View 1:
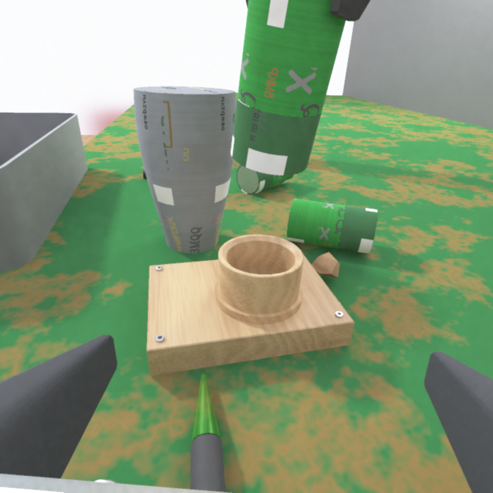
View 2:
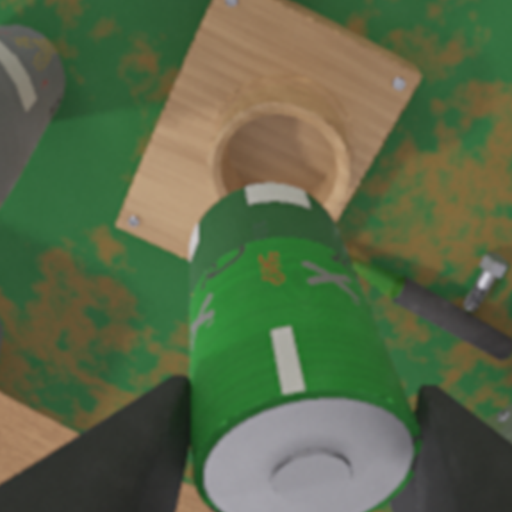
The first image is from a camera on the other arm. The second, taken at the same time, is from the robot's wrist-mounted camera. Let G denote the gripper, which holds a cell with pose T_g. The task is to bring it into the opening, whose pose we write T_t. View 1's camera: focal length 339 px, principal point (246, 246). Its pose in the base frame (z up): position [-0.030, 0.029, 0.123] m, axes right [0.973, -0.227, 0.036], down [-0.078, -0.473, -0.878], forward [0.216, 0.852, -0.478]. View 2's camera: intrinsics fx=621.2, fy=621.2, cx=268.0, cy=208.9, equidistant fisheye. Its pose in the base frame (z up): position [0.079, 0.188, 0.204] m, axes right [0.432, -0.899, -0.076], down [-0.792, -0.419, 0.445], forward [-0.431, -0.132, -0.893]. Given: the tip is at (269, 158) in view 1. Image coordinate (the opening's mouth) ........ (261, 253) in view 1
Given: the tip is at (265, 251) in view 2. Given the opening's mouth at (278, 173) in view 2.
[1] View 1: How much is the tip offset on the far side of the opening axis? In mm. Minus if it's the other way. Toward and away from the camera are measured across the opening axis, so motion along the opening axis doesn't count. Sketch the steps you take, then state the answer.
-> View 1: tip at (269, 158), opening at (261, 253)
View 2: tip at (265, 251), opening at (278, 173)
Let g be the gap along the axis, d the offset away from view 1's camera, and s the offset to the right in view 1
s ≈ 0.8 mm
In view 1 it looks 40.5 mm out along the axis: 0.87 g + 0.49 d = 40.5
In view 2 it looks -0.1 mm across the axis (right is positive): -0.82 d + 0.58 s = -0.1
Solving: g = 46.2 mm, d = 0.7 mm
Final answer: +0.7
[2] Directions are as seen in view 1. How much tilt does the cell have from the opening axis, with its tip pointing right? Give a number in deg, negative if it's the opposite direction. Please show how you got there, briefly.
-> Tip at (269, 158)
50 mm back along its center line: (295, 18)
If it were straight, that would be at (278, 17)
The difference has a component of 16.7 px right
At about 2.9 px/mm, that's 16.7 / 2.9 = 5.8 mm
Its back end leans asin(5.8 / 50) = 7° that way, so its tip points left
Final answer: -7
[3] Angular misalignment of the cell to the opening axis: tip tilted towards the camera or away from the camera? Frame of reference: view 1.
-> away
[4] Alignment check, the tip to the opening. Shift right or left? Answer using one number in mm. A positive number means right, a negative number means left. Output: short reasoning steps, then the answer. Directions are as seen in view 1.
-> Tip at (269, 158), opening at (261, 253)
Gap along the axis ≈ 46.1 mm
Pushed straight in, it lands at (262, 252)
Its miss has a component of 1.7 px right
Scale that way ≈ 2.04 px/mm
Offset = 1.7 / 2.04 = 0.8 mm
Final answer: -0.8
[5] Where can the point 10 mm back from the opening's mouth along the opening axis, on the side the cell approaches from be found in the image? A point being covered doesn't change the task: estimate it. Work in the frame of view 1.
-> (262, 234)
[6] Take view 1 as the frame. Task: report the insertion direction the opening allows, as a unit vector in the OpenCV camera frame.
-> [-0.04, 0.88, 0.48]
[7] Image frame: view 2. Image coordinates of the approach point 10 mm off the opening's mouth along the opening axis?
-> (275, 187)
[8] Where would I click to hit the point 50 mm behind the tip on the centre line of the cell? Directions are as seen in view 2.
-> (299, 418)
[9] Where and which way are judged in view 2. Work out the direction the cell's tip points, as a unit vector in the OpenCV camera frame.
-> [-0.11, -0.46, 0.88]
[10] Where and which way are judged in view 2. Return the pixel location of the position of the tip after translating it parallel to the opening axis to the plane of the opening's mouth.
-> (278, 169)
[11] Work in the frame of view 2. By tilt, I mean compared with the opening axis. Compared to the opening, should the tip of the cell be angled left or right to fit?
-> Right.
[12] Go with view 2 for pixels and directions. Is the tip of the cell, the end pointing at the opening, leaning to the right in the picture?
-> No
